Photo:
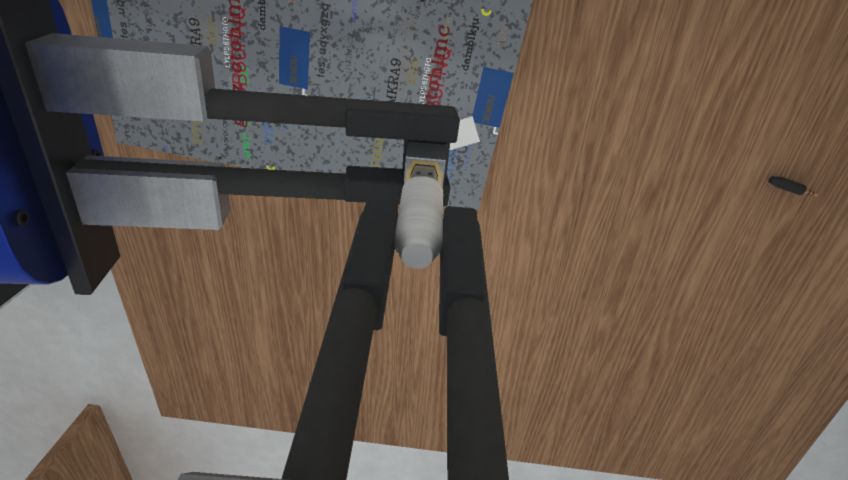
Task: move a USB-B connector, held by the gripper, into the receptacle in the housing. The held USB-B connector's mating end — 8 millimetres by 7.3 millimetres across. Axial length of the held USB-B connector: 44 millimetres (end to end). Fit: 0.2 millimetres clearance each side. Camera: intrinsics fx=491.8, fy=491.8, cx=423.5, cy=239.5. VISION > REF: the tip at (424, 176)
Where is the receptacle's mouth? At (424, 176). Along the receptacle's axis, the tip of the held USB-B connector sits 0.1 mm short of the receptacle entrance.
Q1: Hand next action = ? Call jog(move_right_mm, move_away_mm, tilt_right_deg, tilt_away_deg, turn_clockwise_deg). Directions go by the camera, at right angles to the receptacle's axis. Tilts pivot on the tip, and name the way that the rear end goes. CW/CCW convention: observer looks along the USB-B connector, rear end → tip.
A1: jog(0.0, 0.0, 0, 0, 0)
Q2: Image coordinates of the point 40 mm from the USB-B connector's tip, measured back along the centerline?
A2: (417, 247)
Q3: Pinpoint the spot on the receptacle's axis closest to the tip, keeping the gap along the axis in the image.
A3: (424, 176)
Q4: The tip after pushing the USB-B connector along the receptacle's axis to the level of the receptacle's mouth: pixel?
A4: (424, 176)
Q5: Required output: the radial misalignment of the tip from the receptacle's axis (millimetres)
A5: 0 mm
